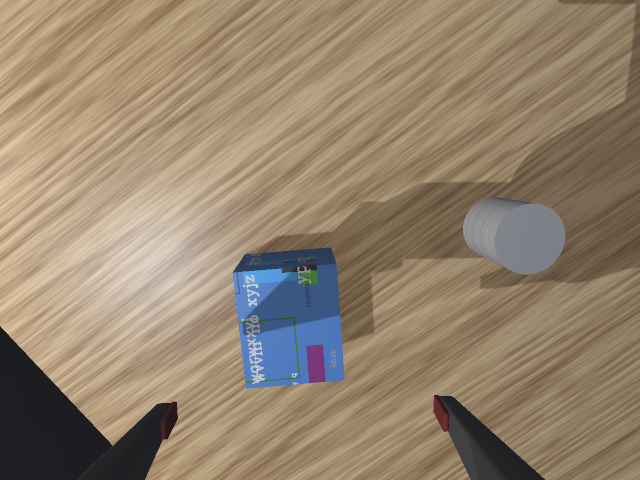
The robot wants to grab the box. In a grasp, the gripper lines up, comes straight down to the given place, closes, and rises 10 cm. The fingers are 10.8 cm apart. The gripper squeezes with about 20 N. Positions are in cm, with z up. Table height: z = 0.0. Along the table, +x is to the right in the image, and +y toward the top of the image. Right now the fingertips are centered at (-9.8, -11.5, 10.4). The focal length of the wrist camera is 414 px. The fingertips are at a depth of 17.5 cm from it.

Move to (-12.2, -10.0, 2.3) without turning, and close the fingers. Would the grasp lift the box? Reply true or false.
true

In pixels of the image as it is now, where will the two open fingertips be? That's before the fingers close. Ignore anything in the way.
(176, 309) and (354, 306)

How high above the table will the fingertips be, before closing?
2.3 cm

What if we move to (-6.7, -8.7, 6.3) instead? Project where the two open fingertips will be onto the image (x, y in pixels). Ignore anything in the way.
(261, 310) and (471, 307)

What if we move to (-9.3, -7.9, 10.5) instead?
(184, 328) and (450, 323)
